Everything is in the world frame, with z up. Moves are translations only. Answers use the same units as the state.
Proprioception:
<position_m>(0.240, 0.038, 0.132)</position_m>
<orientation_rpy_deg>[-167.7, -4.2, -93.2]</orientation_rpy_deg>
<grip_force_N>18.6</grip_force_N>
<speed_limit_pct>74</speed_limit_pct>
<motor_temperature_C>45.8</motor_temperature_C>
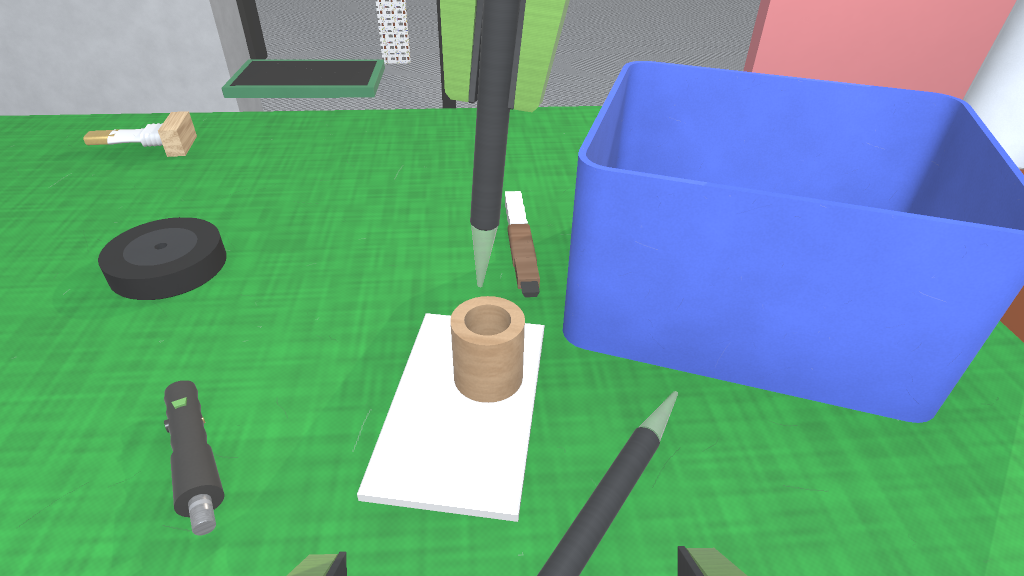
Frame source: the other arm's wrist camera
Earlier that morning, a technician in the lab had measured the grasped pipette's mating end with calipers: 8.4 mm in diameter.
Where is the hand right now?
(0.240, 0.038, 0.132)
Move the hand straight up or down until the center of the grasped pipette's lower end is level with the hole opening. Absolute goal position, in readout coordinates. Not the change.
(0.240, 0.038, 0.122)
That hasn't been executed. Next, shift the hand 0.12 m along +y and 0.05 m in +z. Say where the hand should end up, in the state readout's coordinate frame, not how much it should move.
(0.240, 0.158, 0.182)
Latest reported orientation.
[-167.7, -4.2, -93.2]
